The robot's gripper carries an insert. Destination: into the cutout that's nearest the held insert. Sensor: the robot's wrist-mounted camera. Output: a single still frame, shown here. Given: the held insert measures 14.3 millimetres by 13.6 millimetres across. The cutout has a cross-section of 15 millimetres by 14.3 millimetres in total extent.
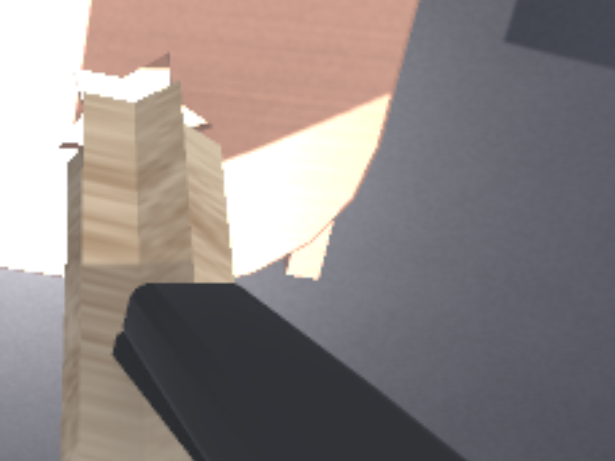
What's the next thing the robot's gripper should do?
Swing the insert's rear end 11° towards the camera, pivoting on its tip. Shift the insert 0.8 mm left and 0.6 mm towards the camera. Then guide it straight in.
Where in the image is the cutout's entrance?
(129, 117)
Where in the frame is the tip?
(139, 135)
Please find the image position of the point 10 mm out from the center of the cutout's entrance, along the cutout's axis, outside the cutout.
(133, 154)
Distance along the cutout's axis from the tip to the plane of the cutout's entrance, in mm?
3.9 mm
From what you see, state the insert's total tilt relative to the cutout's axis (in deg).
12
